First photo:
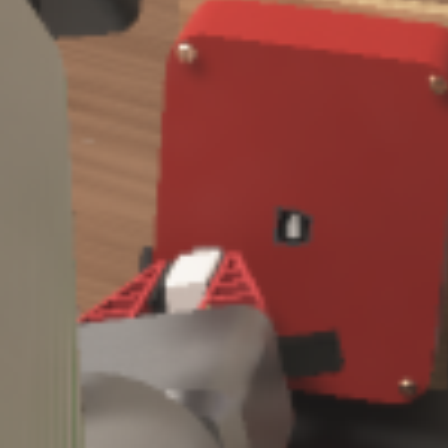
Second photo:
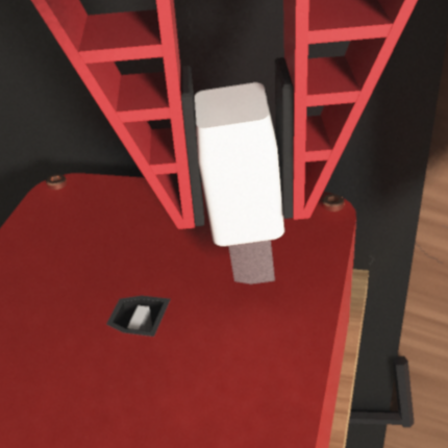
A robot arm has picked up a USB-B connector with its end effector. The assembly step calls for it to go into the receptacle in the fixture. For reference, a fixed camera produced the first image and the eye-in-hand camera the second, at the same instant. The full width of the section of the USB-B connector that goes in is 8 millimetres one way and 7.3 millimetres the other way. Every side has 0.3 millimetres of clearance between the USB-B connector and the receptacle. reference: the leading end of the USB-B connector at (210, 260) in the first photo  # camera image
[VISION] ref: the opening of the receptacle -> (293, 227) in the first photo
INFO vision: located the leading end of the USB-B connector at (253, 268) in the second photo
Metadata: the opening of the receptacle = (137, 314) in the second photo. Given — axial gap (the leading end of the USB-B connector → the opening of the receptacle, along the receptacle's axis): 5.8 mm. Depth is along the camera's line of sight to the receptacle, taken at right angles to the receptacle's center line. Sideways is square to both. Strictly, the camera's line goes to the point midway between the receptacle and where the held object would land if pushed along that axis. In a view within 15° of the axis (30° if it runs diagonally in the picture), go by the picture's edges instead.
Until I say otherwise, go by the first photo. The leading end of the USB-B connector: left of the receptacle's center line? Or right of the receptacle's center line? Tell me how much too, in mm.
16.7 mm left
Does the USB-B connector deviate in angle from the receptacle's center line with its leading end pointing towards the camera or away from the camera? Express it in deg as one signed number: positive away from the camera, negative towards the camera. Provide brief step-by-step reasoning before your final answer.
If it were straight, the USB-B connector would be seen about 28° from end-on
It's seen about 19° from end-on
Its rear end leans 28 - 19 = 9° towards the camera, so its leading end points away from the camera
Final answer: 9
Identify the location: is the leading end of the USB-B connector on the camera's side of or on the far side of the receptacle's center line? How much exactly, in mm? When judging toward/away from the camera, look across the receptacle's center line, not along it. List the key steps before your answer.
The first photo: leading end at (210, 260), receptacle at (293, 227)
The second photo: leading end at (253, 268), receptacle at (137, 314)
Let g be the gap along the axis, d the offset away from the first photo's camera, and s the offset to the right in the first photo
s ≈ -16.7 mm
In the first photo it looks 15.9 mm out along the axis: 0.44 g + 0.9 d + 0.03 s = 15.9
In the second photo it looks 4.4 mm out along the axis: 0.75 g + 0.48 d + 0.44 s = 4.4
Solving: g = 5.8 mm, d = 15.4 mm
Final answer: 15.4 mm to the far side
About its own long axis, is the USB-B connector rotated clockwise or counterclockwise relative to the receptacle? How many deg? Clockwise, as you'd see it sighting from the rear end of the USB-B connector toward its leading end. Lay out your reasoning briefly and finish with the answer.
Across its leading end, its midline runs from (197, 262) to (224, 258)
Matched to the receptacle, that would run from (197, 258) to (224, 262)
So it's rolled about 16° counterclockwise
Final answer: 16° counterclockwise
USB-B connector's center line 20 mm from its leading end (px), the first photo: (198, 283)
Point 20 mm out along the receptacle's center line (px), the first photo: (280, 259)
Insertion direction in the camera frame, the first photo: [0.14, -0.26, 0.96]
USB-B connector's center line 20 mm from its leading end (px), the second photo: (241, 186)
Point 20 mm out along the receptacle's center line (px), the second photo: (121, 227)
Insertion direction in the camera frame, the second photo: [0.08, 0.75, 0.65]
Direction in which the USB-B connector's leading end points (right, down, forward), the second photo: [0.14, 0.65, 0.74]
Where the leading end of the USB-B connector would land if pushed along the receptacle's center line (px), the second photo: (254, 292)
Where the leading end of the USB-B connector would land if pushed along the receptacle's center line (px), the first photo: (215, 250)
